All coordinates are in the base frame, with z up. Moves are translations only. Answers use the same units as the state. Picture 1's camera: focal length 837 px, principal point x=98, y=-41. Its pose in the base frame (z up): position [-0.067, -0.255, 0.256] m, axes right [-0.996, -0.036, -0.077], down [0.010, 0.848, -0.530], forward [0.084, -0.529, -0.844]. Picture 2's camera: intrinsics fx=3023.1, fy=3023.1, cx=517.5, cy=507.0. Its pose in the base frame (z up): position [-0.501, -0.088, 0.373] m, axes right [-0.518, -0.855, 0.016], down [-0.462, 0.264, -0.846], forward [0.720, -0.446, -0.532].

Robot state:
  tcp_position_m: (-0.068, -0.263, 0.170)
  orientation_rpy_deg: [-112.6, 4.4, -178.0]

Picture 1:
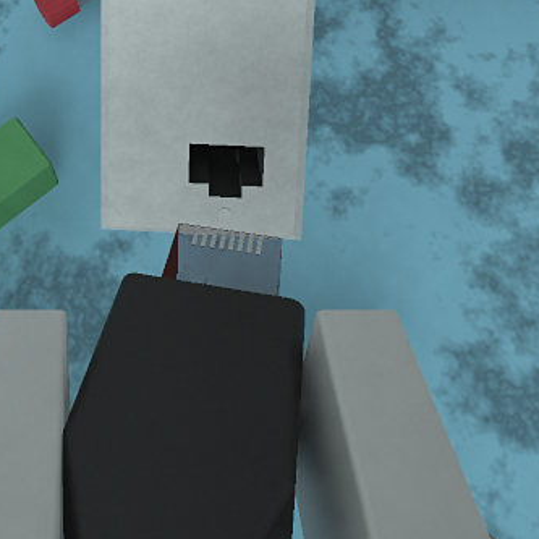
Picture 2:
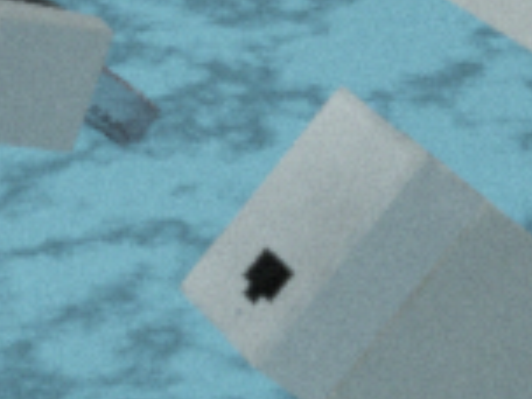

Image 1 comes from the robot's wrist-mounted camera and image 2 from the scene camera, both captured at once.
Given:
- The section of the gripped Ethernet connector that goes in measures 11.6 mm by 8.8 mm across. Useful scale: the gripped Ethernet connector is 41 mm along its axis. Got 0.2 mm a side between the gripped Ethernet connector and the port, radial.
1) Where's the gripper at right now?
(-0.068, -0.263, 0.170)
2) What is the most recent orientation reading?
[-112.6, 4.4, -178.0]
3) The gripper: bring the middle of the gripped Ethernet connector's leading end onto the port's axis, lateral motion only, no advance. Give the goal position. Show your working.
Now at (-0.068, -0.263, 0.170)
Move by (-0.001, 0.006, -0.006)
x: -0.068 - 0.001 = -0.069
y: -0.263 + 0.006 = -0.257
z: 0.170 - 0.006 = 0.164
Final answer: (-0.069, -0.257, 0.164)
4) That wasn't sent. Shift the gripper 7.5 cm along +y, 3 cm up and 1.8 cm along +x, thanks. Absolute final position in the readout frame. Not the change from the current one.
(-0.050, -0.188, 0.200)
